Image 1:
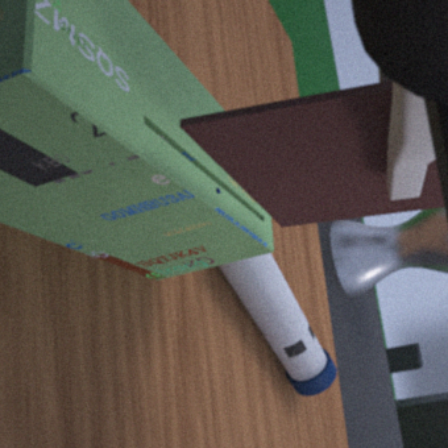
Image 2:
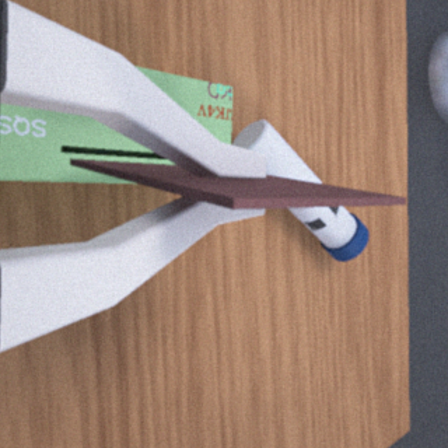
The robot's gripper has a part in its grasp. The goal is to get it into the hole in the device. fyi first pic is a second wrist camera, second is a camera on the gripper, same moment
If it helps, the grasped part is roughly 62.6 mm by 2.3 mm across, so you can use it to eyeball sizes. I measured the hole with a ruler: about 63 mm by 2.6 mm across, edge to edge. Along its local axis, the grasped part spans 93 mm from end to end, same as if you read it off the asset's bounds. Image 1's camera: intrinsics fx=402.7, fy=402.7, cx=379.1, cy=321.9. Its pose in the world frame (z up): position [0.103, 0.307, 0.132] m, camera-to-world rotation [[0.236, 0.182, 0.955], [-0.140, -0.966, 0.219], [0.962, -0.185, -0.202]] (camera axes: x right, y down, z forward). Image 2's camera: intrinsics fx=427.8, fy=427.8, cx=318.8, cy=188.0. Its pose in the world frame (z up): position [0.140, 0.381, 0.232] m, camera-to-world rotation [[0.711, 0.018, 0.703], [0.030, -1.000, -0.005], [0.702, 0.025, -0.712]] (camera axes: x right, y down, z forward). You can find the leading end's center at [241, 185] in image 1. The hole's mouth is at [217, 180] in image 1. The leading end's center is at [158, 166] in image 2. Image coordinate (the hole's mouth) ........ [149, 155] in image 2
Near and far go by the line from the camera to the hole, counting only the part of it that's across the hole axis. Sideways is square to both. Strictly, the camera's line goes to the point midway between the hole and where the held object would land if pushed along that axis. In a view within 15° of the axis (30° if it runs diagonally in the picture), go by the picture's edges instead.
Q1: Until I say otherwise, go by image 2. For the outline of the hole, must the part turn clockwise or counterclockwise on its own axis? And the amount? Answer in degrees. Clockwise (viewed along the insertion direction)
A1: 0 degrees
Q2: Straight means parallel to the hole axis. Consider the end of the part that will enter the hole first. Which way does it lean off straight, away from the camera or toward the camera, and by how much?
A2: Toward the camera, 2°
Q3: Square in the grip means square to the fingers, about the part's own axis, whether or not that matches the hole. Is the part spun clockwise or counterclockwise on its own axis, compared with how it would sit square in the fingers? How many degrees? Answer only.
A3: 0 degrees
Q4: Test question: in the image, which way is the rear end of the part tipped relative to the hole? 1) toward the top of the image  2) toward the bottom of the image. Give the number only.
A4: 2
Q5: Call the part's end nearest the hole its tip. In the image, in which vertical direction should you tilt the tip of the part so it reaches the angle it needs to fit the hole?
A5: Down
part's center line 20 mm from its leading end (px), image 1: [298, 177]
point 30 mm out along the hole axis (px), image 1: [298, 156]
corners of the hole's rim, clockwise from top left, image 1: [144, 115], [263, 216], [264, 222], [144, 123]
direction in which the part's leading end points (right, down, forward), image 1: [-0.98, 0.08, 0.18]
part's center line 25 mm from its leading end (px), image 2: [192, 173]
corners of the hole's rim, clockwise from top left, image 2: [61, 145], [217, 157], [217, 163], [61, 152]
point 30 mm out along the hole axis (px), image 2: [184, 152]
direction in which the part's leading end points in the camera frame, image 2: [-0.73, -0.13, 0.67]
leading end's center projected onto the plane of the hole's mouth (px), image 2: [148, 166]
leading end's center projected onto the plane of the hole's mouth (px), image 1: [217, 192]
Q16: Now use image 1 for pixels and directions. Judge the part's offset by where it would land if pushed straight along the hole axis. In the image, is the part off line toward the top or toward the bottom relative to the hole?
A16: Toward the bottom
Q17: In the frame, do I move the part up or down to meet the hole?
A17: up
